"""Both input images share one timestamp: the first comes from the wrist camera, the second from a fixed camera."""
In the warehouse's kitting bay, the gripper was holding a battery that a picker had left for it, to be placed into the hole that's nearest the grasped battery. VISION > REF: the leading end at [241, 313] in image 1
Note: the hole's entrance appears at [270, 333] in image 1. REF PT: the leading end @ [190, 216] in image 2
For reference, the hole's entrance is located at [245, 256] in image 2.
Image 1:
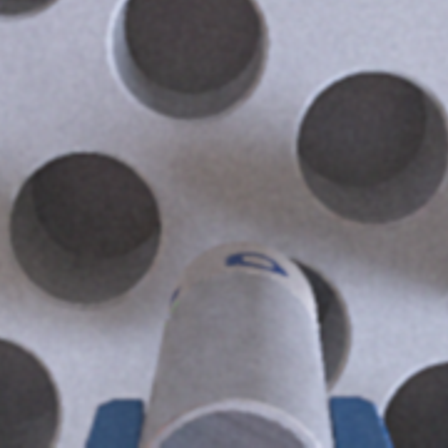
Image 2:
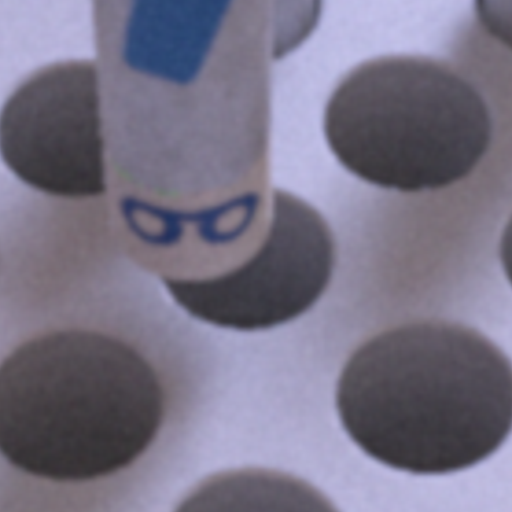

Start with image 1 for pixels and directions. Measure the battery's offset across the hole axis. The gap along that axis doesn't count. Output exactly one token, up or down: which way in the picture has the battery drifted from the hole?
up
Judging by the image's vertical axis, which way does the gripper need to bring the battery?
Down
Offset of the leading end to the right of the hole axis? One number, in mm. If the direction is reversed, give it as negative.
-3.0
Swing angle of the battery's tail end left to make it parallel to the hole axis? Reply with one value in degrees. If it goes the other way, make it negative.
-1
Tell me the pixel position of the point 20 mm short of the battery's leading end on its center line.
[239, 374]
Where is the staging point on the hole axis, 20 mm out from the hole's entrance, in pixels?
[275, 394]
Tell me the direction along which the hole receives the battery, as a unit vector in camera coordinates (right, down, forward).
[0.03, 0.01, 1.00]
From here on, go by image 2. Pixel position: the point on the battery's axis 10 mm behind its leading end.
[187, 146]
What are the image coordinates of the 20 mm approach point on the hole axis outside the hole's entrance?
[245, 114]
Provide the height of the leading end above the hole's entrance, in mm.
8.3 mm
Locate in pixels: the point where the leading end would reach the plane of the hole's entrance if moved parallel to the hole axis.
[191, 272]
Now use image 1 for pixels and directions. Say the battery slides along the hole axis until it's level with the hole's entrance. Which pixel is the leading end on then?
[240, 292]
